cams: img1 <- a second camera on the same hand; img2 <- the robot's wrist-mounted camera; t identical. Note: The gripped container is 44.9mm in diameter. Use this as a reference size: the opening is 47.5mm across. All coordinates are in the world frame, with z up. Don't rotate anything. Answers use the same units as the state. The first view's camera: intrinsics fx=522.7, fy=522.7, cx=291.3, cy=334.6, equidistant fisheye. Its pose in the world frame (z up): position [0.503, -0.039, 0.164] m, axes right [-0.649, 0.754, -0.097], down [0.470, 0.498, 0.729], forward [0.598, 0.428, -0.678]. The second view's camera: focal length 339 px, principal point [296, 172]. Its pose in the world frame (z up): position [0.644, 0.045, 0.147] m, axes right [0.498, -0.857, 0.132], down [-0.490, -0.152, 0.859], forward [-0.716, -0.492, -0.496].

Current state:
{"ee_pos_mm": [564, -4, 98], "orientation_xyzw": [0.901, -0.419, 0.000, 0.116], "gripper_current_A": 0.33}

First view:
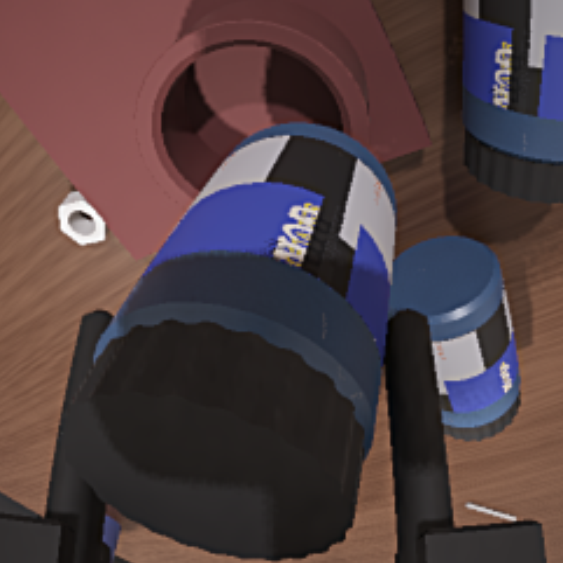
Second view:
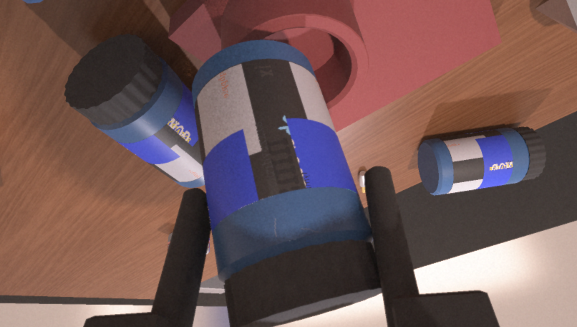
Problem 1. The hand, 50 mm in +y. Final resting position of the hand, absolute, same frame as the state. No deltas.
[564, 46, 98]
